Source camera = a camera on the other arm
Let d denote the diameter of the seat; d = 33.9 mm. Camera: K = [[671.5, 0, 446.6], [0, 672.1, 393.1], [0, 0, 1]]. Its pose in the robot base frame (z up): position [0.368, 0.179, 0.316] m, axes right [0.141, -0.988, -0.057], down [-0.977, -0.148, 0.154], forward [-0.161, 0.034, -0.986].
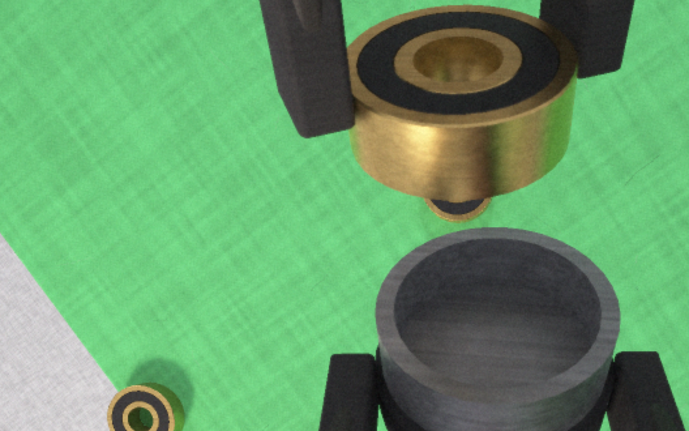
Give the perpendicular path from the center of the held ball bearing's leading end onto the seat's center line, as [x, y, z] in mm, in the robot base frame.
[-9.5, -8.0, 10.7]

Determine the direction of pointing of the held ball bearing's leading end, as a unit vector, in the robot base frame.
[-0.71, -0.10, -0.70]

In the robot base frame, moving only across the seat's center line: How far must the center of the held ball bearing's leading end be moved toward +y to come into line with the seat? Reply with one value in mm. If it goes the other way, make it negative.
-8.0

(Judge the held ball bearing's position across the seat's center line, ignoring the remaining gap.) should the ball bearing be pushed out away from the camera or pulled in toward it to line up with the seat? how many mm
pulled in toward the camera, 15.0 mm

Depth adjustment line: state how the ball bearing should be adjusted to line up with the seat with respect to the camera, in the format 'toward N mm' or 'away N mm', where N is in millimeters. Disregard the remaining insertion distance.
toward 15.0 mm

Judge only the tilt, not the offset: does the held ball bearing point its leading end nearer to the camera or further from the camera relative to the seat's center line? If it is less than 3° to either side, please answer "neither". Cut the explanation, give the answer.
neither

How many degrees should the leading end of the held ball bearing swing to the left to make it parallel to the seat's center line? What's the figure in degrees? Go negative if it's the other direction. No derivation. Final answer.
1

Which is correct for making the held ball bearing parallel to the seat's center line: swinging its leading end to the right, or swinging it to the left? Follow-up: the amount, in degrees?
Left, 1°

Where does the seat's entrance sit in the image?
[496, 306]

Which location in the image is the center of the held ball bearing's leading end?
[459, 131]

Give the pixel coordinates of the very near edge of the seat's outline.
[496, 387]

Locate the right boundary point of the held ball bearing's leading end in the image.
[569, 131]

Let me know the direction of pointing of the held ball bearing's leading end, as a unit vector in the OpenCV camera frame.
[0.04, 0.60, 0.80]

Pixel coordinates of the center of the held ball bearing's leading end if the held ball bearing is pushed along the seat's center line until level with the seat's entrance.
[459, 244]

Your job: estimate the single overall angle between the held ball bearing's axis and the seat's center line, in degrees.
1°
